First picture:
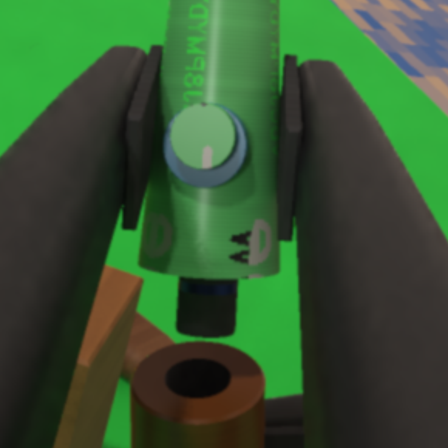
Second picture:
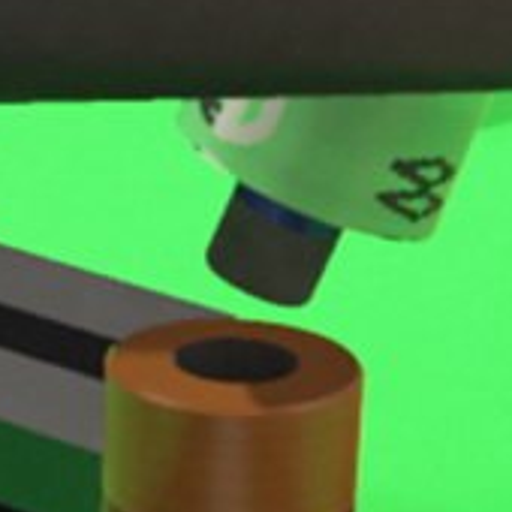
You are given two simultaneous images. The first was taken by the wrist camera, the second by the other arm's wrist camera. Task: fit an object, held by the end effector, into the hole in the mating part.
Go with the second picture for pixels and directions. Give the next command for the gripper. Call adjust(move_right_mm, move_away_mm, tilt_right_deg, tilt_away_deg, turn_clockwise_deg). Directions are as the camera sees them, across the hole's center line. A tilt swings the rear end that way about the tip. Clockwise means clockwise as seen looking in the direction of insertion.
adjust(-1.1, 0.8, -21, 0, 0)
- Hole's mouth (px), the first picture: (197, 377)
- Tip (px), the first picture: (205, 331)
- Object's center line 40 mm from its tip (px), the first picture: (223, 21)
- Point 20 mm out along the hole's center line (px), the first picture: (198, 235)
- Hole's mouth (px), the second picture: (236, 360)
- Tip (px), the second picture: (256, 280)
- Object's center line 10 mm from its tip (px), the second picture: (317, 146)
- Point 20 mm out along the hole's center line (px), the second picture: (249, 69)
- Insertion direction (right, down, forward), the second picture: [-0.05, 0.95, 0.32]
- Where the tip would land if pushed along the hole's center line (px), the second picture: (251, 365)
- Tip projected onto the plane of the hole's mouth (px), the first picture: (205, 373)
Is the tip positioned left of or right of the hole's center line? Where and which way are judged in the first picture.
Right
